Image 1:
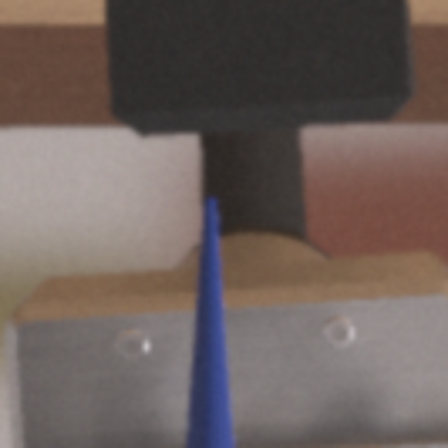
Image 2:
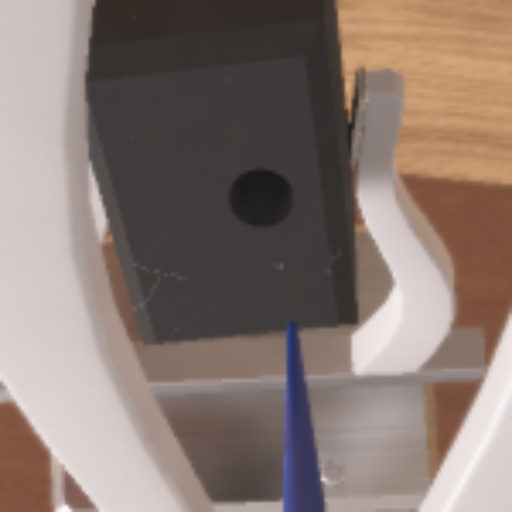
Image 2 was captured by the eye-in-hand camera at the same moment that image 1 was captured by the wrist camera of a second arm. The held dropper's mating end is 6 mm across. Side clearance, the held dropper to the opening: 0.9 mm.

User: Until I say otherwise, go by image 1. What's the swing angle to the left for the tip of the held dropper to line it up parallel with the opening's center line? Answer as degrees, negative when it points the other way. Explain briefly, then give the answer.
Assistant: Tip at (209, 198)
20 mm back along its center line: (209, 402)
If it were straight, that would be at (221, 397)
The difference has a component of 12.0 px to the left
At about 10.03 px/mm, that's 12.0 / 10.03 = 1.2 mm
Its back end leans asin(1.2 / 20) = 3° that way, so its tip points to the right
Answer: 3
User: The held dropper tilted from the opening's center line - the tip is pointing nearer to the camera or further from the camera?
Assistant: Further
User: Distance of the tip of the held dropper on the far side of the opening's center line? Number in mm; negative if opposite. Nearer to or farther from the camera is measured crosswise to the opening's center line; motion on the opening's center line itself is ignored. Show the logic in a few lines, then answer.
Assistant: Image 1: tip at (209, 198), opening at (242, 127)
Image 2: tip at (292, 324), opening at (261, 198)
Let g be the gap along the axis, d the offset away from image 1's camera, and s the offset to the right in image 1
s ≈ -4.0 mm
In image 1 it looks 7.1 mm out along the axis: 1.0 g - 0.02 d = 7.1
In image 2 it looks 13.9 mm out along the axis: 0.6 g - 0.8 d + 0.01 s = 13.9
Solving: g = 6.9 mm, d = -12.3 mm
Answer: -12.3
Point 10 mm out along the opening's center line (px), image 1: (248, 217)
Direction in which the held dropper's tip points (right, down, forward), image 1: [-0.01, -0.97, 0.25]
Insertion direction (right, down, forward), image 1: [-0.07, -1.00, 0.07]
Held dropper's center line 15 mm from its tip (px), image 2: (299, 428)
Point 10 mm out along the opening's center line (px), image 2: (260, 257)
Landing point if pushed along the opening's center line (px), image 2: (292, 285)
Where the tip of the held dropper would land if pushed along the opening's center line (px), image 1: (205, 132)
